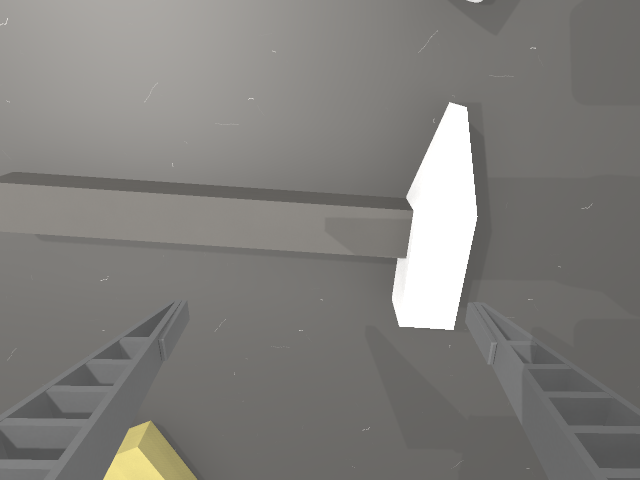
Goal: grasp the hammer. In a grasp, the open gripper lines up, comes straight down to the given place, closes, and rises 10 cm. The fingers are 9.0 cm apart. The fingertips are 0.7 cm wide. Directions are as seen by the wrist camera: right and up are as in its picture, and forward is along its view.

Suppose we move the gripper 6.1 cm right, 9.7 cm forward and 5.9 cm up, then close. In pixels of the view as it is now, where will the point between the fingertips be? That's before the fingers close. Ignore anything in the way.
[435, 175]

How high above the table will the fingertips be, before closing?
1.3 cm

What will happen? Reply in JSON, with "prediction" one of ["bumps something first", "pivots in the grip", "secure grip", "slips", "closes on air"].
{"prediction": "pivots in the grip"}

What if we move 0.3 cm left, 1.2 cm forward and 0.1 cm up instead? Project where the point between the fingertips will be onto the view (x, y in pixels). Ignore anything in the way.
[319, 302]

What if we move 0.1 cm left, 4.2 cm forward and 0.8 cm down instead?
[322, 313]

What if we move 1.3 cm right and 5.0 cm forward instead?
[354, 292]

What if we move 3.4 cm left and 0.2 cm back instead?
[222, 311]
